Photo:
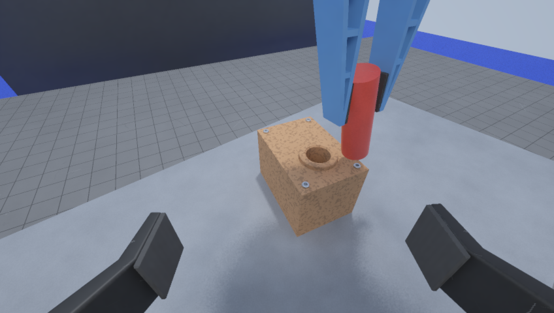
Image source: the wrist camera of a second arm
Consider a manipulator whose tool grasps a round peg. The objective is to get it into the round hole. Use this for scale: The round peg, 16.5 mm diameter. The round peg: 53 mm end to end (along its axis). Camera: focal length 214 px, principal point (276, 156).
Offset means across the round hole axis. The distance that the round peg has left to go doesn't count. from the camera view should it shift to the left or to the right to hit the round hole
to the left
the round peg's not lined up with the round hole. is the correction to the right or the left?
to the left
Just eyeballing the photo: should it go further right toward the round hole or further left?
It should go further left.
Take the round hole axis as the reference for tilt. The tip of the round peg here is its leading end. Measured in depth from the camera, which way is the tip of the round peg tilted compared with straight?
Away from the camera
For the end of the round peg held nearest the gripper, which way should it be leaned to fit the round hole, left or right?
right
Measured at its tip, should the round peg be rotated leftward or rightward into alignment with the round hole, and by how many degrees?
Leftward, 9°
